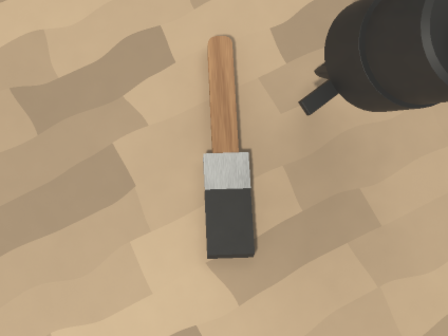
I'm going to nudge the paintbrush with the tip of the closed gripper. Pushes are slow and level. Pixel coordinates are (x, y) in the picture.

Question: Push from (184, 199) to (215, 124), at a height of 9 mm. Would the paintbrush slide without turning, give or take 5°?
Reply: Yes.
